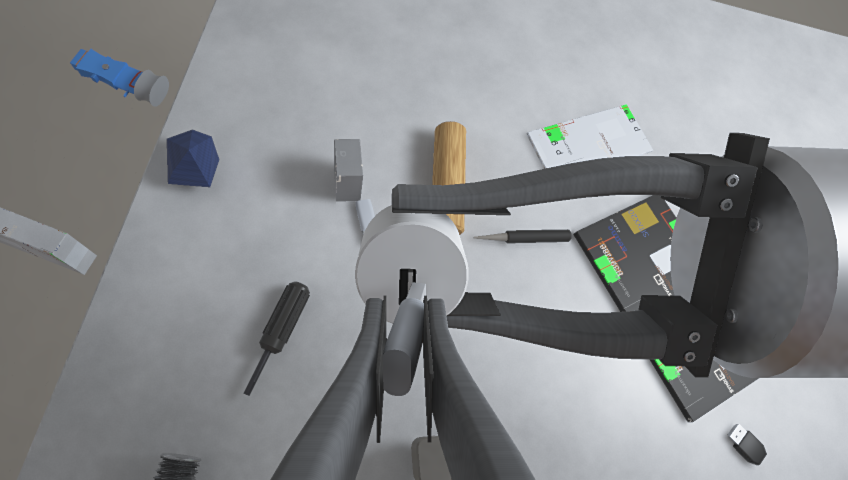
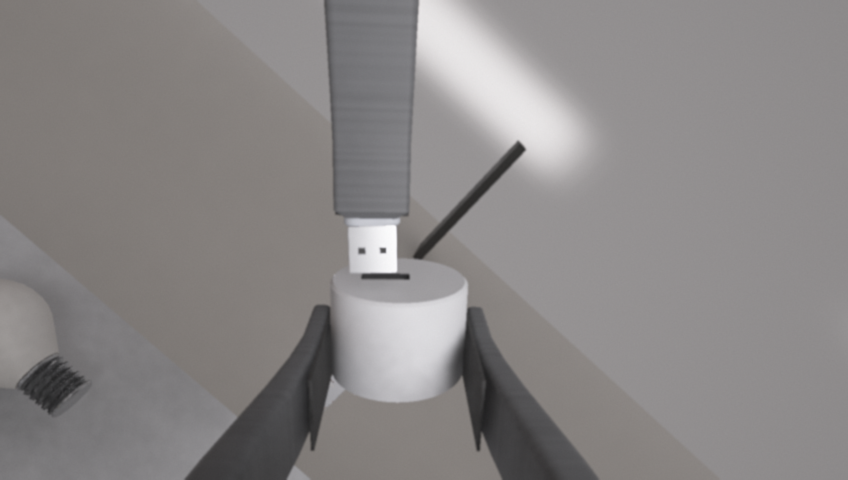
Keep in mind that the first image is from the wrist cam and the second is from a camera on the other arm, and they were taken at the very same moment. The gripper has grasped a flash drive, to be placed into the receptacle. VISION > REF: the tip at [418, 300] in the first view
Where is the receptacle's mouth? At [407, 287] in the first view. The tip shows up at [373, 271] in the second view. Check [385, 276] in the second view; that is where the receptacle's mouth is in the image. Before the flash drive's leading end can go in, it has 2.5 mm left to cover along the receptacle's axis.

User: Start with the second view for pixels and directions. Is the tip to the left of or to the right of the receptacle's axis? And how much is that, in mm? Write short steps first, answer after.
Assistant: Tip at [373, 271], receptacle at [385, 276]
Gap along the axis ≈ 2.5 mm
Pushed straight in, it lands at [373, 280]
Its miss has a component of 12.3 px to the left
Scale that way ≈ 3.86 px/mm
Offset = 12.3 / 3.86 = 3.2 mm
=> 3.2 mm left
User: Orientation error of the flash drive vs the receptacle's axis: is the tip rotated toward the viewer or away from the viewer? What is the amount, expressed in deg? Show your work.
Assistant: If it were straight, the flash drive would be seen about 71° from end-on
It's seen about 80° from end-on
Its back end leans 80 - 71 = 9° away from the viewer, so its tip points toward the viewer
=> 9° toward
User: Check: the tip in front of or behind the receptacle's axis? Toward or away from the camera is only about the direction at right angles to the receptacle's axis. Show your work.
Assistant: The second view: tip at [373, 271], receptacle at [385, 276]
The first view: tip at [418, 300], receptacle at [407, 287]
Let g be the gap along the axis, d the offset away from the second view's camera, and s the offset to the right in the second view
s ≈ -3.2 mm
In the second view it looks 1.2 mm out along the axis: 0.94 g + 0.33 d = 1.2
In the first view it looks 3.5 mm across the axis (right is positive): -1.0 d - 0.01 s = 3.5
Solving: g = 2.5 mm, d = -3.5 mm
=> In front
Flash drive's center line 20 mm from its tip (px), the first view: [408, 333]
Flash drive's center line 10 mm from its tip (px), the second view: [372, 232]
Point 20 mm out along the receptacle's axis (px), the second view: [386, 201]
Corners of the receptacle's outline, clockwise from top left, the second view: [362, 272], [409, 273], [410, 280], [360, 279]
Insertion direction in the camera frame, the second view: [-0.03, 0.96, 0.27]
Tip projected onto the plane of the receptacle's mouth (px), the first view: [418, 296]
